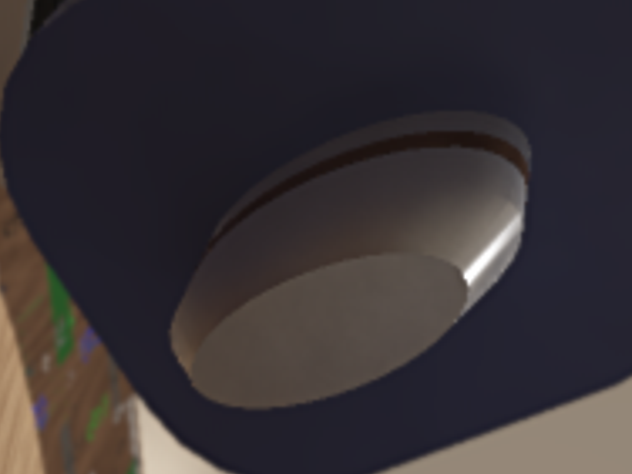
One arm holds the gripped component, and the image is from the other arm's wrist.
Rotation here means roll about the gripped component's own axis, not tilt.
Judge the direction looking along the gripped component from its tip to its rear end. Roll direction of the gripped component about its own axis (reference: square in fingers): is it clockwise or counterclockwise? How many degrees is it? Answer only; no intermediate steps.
counterclockwise, 26.6°
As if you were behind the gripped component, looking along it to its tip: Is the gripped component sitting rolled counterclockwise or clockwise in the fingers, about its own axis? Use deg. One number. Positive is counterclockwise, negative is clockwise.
-26.6
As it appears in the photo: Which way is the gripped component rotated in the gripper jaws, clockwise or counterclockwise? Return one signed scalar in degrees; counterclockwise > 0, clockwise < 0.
+26.6
